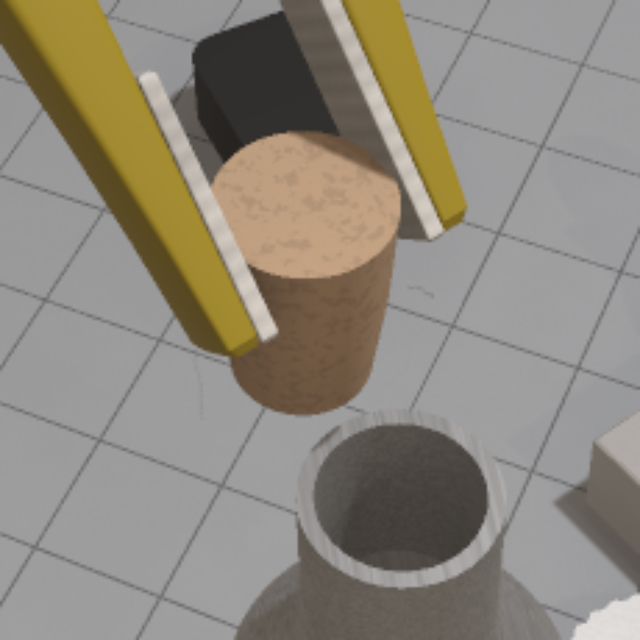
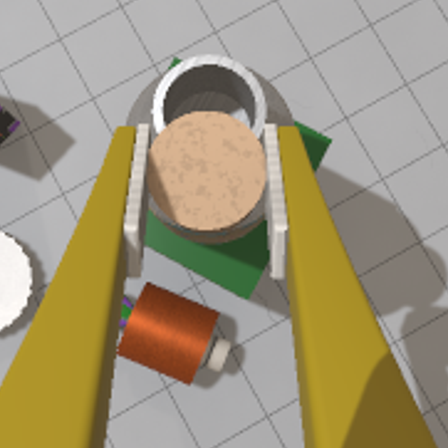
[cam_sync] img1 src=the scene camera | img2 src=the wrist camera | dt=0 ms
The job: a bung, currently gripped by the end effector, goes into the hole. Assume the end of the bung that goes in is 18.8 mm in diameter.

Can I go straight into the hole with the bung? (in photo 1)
Not yet. Swing the bung's back end 2° left, pivoting on its lower end. Shift the bung 11 mm right and 14 mm toward the camera. Then guide it straight in.
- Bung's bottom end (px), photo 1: [301, 356]
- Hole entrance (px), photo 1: [400, 495]
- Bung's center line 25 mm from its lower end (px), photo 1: [304, 214]
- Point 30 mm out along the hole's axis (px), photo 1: [402, 330]
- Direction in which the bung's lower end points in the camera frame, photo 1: [0.02, 0.66, 0.75]
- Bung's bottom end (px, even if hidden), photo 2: [210, 191]
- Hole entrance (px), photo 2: [209, 110]
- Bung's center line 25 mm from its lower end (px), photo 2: [206, 171]
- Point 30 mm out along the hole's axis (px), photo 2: [208, 76]
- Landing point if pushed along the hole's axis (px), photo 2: [210, 195]
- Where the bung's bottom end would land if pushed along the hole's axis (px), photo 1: [303, 394]
